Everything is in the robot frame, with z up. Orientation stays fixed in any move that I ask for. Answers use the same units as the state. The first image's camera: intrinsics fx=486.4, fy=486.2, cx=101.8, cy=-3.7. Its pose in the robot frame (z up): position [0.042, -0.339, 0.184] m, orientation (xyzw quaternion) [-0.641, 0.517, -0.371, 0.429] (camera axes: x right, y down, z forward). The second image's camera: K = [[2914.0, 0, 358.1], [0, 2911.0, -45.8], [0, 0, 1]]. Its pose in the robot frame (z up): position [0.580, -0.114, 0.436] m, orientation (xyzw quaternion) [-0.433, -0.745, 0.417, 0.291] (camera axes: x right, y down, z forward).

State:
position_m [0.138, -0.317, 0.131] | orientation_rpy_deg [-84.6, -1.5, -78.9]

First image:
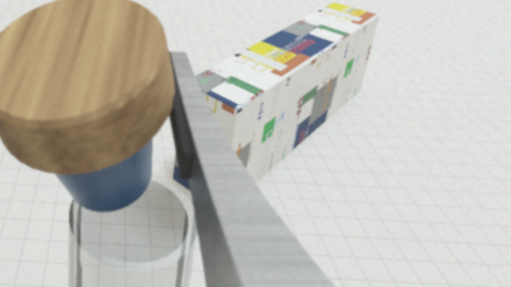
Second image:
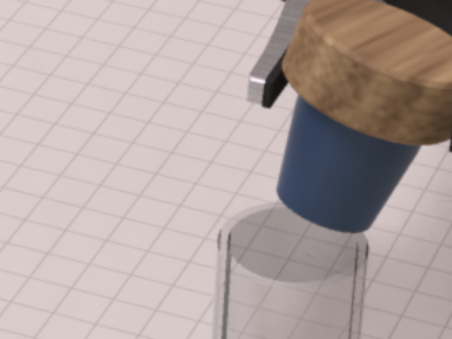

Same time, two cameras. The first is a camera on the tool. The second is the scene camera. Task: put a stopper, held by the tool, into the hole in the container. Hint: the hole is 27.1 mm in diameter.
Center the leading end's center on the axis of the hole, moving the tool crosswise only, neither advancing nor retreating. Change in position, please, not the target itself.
[0.000, -0.006, 0.000]
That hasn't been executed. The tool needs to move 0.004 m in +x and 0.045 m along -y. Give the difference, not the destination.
[0.004, -0.045, 0.000]
